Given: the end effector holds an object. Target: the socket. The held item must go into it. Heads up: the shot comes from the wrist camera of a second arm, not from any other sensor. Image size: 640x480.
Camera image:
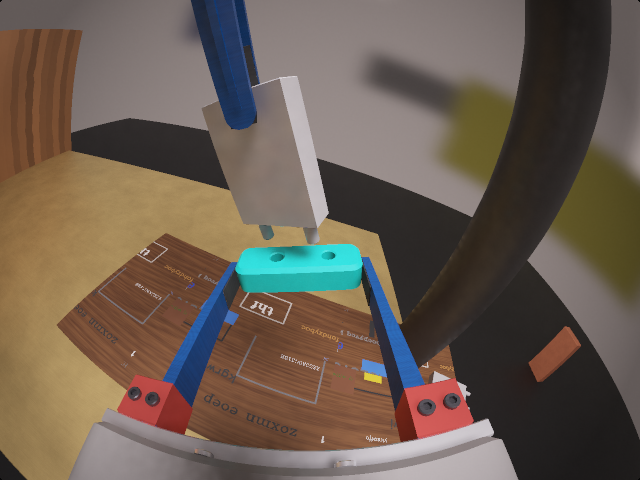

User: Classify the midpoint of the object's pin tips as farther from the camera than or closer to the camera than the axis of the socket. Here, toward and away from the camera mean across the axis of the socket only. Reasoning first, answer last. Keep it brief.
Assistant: Tip at [289, 239], socket at [302, 255]
Gap along the axis ≈ 10.2 mm
Pushed straight in, it lands at [291, 254]
Its miss has a component of 2.7 px farther from the camera
Scale that way ≈ 1.06 px/mm
Offset = 2.7 / 1.06 = 2.5 mm
Answer: Farther
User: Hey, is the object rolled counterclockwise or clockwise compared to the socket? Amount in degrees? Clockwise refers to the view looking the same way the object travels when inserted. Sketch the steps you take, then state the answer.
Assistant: Across its tip, its midline runs from [264, 236] to [319, 241]
Matched to the socket, that would run from [259, 244] to [322, 233]
So it's rolled about 25° clockwise
Answer: 25° clockwise
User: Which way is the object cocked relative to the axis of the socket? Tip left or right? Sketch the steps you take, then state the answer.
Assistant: Tip at [289, 239]
50 mm back along its center line: [261, 149]
If it were straight, that would be at [279, 146]
The difference has a component of 18.3 px left
At about 2.2 px/mm, that's 18.3 / 2.2 = 8.3 mm
Its back end leans asin(8.3 / 50) = 10° that way, so its tip points right
Answer: Right
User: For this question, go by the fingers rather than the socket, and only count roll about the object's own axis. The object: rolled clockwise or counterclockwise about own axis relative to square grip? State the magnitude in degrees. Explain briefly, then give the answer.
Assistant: Across its tip, its midline runs from [264, 236] to [319, 241]
Square in the fingers, that would run from [259, 245] to [321, 232]
So it's rolled about 28° clockwise
Answer: 28° clockwise
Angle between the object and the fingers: 10°
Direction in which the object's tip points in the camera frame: [0.20, 0.81, 0.56]
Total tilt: 10°
